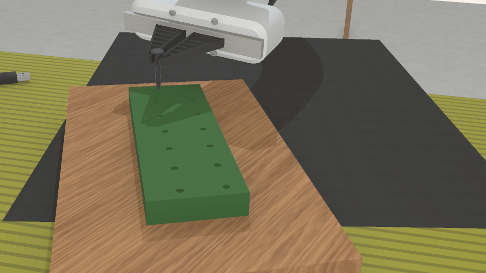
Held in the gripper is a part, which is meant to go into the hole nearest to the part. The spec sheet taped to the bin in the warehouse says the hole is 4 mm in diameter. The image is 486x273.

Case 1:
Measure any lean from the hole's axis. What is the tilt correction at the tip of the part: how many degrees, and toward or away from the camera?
7° toward the camera
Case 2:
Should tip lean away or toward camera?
toward
